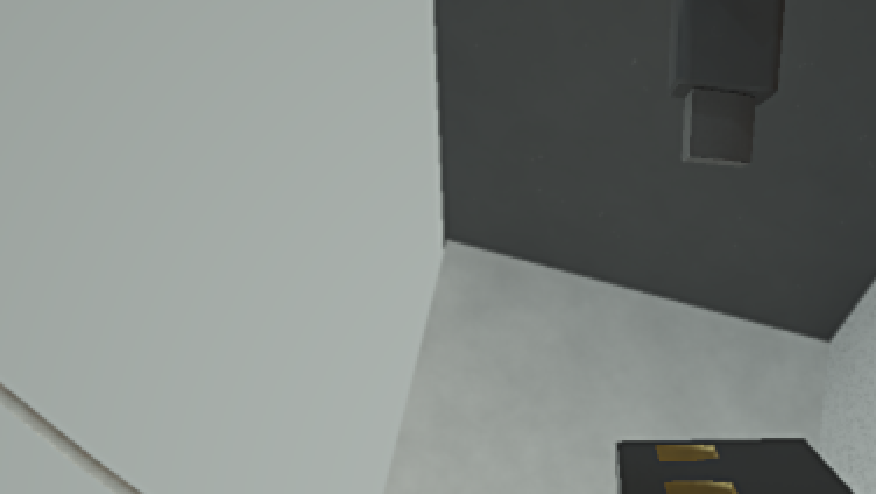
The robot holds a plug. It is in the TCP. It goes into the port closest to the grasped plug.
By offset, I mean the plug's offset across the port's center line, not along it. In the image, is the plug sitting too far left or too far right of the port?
Right

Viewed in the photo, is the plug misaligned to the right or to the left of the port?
Right

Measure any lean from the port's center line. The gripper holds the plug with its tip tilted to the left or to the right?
The tip is tilted to the left.
